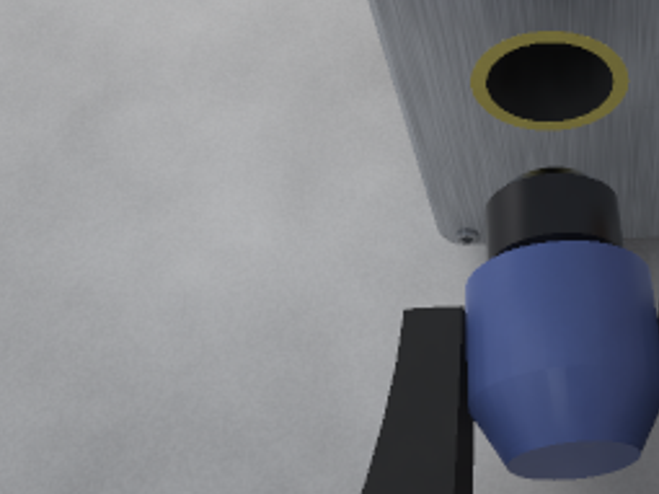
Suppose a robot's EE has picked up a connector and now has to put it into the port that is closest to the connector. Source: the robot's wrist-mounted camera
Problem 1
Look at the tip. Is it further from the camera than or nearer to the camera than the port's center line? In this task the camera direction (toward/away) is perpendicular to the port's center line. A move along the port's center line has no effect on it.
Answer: Further

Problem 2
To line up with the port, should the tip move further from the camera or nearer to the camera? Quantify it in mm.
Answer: 2.6 mm nearer

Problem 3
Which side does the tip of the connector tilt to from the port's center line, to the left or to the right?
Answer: Left

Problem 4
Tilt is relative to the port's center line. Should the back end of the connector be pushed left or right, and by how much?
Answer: Left, 3°
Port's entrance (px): (550, 84)
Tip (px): (550, 192)
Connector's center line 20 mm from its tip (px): (562, 329)
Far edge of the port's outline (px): (550, 121)
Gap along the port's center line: 16.6 mm
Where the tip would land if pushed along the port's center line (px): (548, 95)
